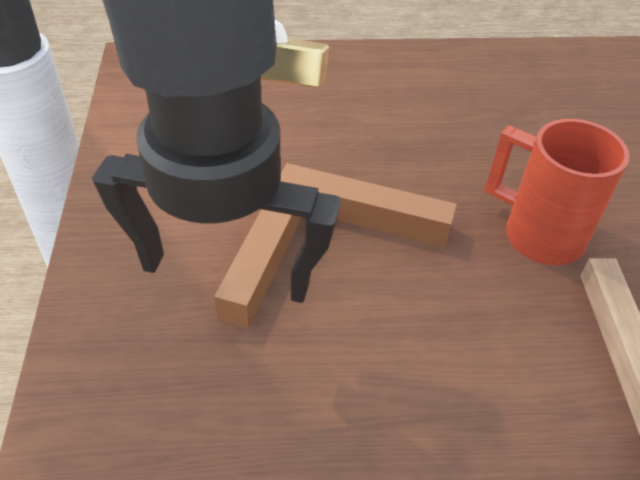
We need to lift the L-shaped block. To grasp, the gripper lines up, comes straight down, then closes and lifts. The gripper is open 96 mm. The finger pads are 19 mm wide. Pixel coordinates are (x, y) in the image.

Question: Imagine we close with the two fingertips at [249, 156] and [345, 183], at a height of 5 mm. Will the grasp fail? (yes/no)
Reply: yes
